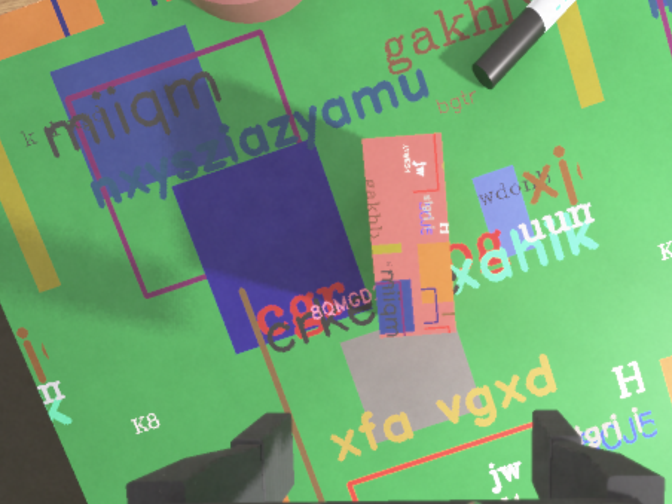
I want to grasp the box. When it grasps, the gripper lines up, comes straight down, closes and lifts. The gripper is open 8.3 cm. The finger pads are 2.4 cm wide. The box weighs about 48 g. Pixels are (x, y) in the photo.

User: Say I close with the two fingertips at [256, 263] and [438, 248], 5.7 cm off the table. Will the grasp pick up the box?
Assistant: No.
